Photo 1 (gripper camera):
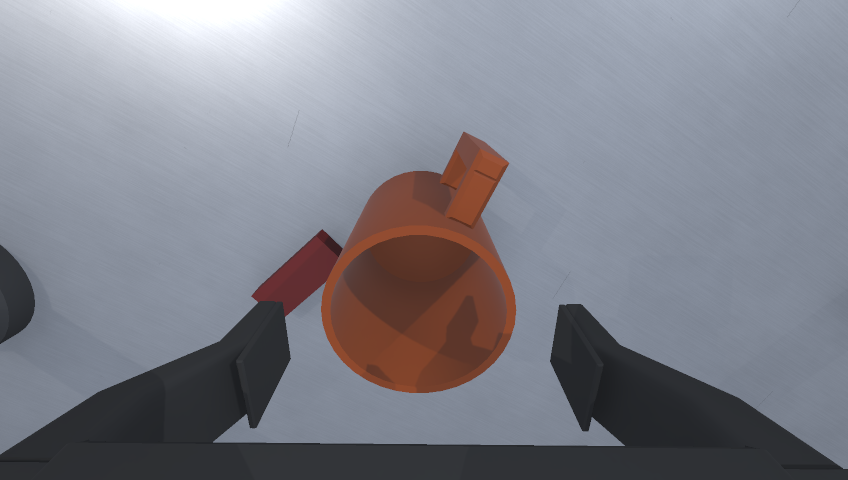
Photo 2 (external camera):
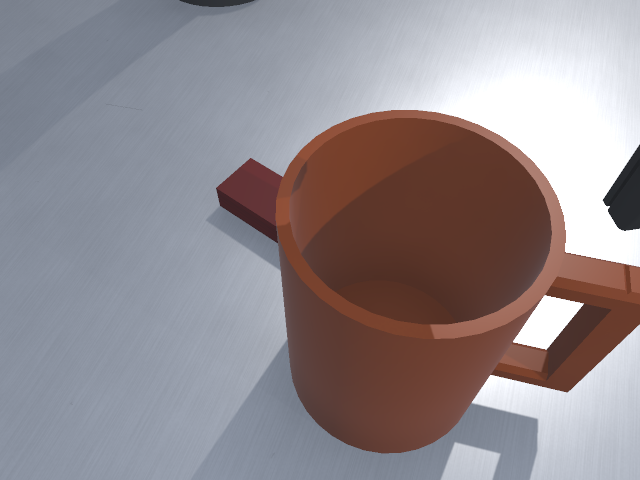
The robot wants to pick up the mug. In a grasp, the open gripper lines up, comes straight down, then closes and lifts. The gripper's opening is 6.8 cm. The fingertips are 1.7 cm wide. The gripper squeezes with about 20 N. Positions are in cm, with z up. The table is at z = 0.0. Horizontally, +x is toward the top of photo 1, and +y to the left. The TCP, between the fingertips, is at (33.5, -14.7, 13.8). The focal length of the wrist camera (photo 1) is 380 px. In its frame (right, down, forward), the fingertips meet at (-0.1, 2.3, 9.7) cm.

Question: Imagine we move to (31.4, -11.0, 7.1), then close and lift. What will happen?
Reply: It's held firmly, and lifts cleanly.

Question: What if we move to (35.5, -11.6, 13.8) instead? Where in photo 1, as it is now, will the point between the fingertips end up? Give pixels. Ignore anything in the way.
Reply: (288, 258)

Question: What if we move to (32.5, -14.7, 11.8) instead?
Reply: (421, 321)

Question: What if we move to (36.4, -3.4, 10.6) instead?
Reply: (51, 188)

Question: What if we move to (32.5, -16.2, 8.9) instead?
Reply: (460, 278)
